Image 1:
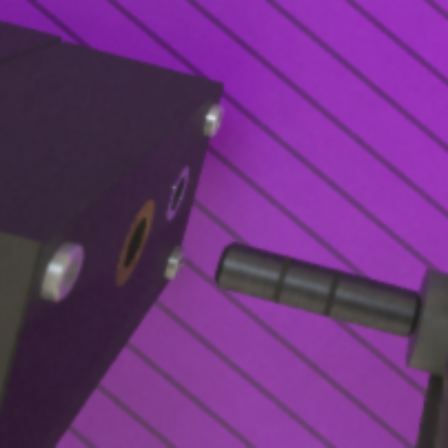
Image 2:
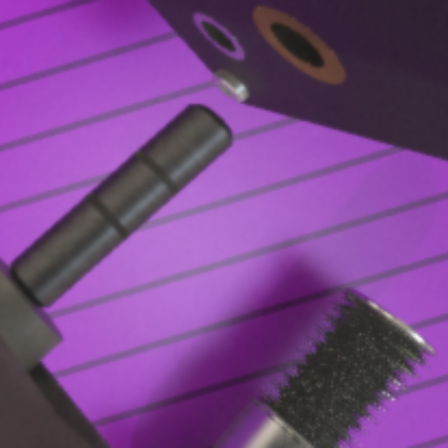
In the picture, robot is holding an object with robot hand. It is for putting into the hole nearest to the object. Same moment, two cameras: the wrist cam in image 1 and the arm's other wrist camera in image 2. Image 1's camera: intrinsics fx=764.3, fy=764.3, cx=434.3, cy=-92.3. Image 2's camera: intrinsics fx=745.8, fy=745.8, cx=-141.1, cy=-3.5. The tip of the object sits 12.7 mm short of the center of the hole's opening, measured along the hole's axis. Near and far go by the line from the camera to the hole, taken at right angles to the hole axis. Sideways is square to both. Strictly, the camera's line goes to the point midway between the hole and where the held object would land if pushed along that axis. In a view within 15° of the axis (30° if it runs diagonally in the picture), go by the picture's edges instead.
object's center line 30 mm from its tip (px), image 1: (417, 315)
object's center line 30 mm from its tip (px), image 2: (23, 290)
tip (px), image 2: (216, 119)
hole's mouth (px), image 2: (297, 44)
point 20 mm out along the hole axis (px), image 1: (268, 276)
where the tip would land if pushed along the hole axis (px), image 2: (297, 46)
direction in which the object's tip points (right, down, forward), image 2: [0.75, -0.66, 0.00]
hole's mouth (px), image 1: (135, 241)

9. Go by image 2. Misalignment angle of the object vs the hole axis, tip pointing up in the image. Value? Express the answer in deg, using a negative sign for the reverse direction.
-0.3

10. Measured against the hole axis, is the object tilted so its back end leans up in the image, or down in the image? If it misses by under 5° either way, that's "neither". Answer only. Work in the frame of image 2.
neither
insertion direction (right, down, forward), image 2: [0.74, -0.67, 0.00]
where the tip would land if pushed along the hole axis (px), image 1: (136, 240)
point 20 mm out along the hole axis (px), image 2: (168, 160)

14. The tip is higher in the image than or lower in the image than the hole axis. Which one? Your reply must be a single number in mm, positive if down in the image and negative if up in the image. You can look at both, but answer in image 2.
+0.1

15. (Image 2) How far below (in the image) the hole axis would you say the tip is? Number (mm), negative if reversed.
+0.1
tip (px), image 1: (220, 262)
